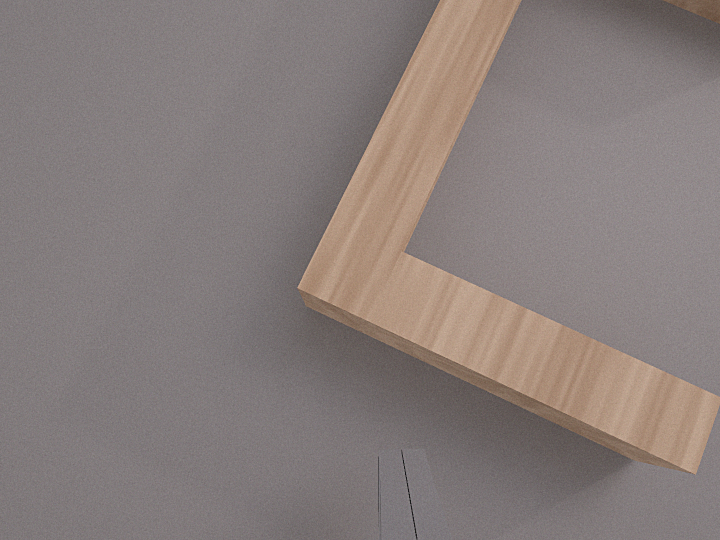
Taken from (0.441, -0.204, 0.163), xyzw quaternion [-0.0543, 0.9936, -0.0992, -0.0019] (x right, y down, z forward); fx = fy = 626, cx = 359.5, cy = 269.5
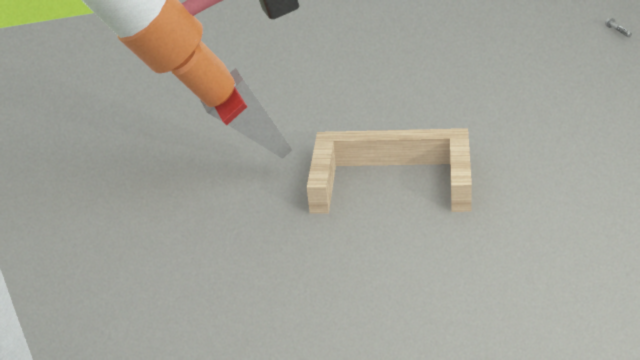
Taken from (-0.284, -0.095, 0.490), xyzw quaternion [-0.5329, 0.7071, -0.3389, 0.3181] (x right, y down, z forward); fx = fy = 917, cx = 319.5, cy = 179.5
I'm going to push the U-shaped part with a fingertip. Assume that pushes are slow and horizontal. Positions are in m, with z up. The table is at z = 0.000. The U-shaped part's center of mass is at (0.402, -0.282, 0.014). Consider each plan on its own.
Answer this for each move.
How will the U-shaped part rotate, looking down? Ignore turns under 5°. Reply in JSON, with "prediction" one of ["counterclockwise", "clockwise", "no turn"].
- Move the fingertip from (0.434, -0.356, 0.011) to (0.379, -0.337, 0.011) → {"prediction": "clockwise"}
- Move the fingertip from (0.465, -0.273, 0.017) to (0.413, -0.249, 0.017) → {"prediction": "counterclockwise"}
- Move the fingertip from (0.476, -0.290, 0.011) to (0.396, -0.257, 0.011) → {"prediction": "counterclockwise"}
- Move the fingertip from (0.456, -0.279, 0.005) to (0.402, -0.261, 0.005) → {"prediction": "counterclockwise"}
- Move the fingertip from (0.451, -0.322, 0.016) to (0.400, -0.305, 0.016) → {"prediction": "clockwise"}
